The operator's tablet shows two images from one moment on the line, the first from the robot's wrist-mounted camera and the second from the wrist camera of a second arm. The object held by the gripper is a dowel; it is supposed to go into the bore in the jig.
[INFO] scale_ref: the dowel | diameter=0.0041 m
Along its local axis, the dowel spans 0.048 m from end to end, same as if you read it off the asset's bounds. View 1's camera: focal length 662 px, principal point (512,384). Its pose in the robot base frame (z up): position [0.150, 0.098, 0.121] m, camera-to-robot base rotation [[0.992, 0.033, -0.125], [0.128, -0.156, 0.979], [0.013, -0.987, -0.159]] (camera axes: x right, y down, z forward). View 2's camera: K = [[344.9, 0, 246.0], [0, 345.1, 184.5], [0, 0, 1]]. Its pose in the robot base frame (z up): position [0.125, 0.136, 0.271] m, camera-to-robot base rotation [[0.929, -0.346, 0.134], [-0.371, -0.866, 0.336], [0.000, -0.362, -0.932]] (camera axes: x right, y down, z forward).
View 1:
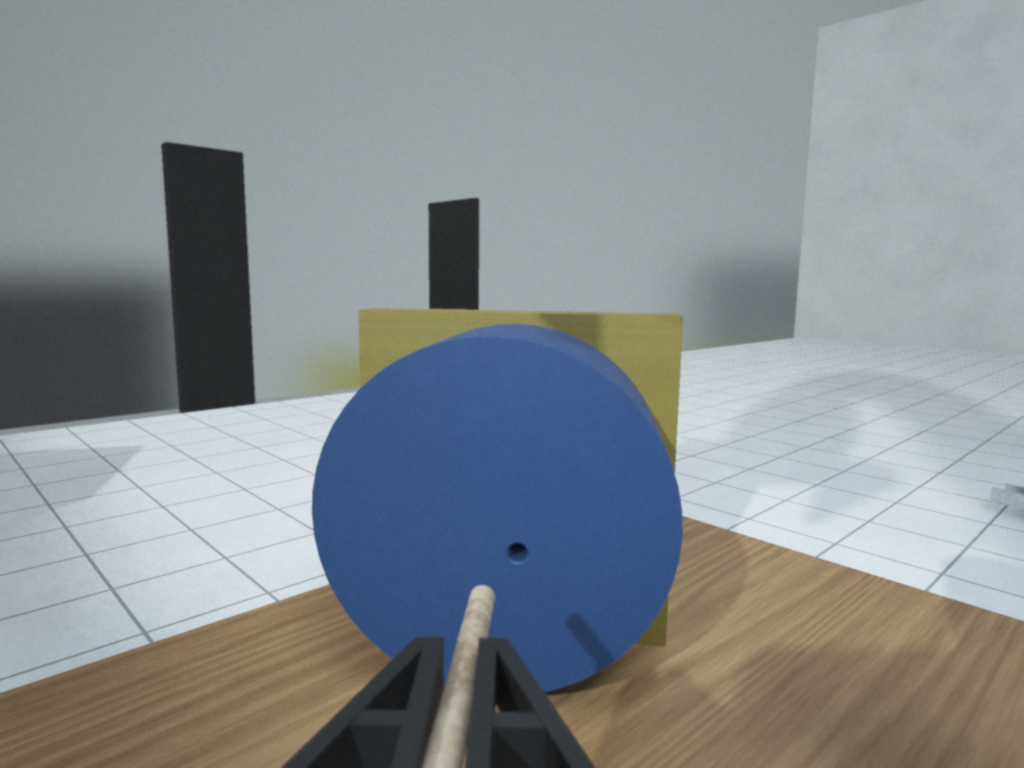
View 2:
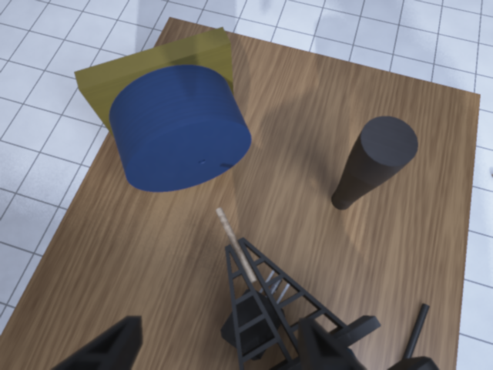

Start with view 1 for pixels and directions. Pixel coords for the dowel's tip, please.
(482,597)

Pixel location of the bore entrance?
(517,553)

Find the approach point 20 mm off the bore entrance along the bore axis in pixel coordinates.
(505,594)

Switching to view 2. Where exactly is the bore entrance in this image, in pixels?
(202,161)

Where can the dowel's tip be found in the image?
(218,209)

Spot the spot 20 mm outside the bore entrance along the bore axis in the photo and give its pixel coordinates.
(212,187)

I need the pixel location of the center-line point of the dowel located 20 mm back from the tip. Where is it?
(232,237)

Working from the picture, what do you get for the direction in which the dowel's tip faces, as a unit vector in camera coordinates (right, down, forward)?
[-0.44, -0.81, 0.38]

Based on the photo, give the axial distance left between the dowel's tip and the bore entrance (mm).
38.4

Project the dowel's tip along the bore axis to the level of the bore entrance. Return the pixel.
(198,156)

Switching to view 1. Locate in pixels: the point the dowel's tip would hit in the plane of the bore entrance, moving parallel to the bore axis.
(511,516)

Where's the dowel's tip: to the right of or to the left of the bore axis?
Left

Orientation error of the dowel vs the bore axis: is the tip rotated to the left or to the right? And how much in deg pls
3.0° left

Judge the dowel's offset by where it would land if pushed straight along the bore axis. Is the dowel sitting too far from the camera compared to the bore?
No

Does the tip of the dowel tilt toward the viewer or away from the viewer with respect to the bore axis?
Away

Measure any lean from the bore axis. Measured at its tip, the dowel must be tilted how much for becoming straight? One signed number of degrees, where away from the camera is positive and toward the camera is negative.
-4.7°
